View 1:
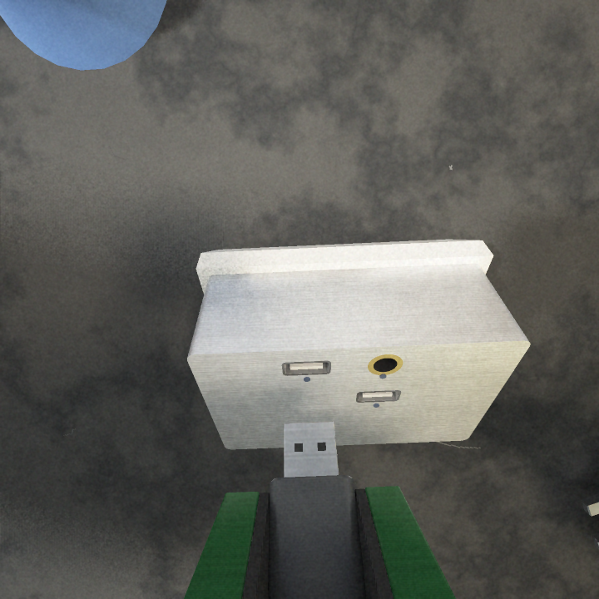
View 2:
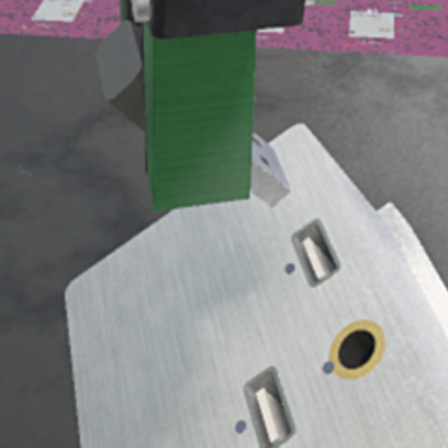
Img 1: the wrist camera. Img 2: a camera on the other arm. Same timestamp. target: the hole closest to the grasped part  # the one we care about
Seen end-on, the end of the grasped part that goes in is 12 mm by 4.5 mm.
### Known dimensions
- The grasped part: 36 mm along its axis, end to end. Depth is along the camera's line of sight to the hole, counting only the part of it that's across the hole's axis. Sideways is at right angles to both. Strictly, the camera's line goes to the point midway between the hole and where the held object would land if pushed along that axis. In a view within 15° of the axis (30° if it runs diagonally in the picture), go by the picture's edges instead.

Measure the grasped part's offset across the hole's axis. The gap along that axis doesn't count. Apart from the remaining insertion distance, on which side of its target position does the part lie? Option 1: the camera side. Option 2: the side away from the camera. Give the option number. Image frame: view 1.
1

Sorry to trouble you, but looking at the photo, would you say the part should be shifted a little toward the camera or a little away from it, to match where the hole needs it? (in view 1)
away

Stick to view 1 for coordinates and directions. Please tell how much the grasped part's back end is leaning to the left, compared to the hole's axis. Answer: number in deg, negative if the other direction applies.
0

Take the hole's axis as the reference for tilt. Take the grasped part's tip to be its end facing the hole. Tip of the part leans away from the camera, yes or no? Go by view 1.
No

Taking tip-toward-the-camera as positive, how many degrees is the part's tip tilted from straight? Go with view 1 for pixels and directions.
9 degrees

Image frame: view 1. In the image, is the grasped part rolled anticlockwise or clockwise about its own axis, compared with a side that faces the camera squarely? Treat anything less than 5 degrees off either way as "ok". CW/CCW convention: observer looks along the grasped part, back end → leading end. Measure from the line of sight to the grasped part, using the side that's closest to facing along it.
ok
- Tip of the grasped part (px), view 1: x=309, y=424
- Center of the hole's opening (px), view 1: x=306, y=368
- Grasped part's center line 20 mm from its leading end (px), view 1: x=313, y=522
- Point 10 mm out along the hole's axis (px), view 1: x=307, y=399
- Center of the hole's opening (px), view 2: x=315, y=252
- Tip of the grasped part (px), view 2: x=273, y=177
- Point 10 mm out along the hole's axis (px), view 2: x=285, y=218
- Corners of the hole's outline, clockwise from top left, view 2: x=293, y=236, x=316, y=220, x=337, y=268, x=313, y=285
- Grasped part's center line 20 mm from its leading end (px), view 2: x=191, y=114
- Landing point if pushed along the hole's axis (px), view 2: x=330, y=241
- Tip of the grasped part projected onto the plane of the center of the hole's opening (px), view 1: x=306, y=361
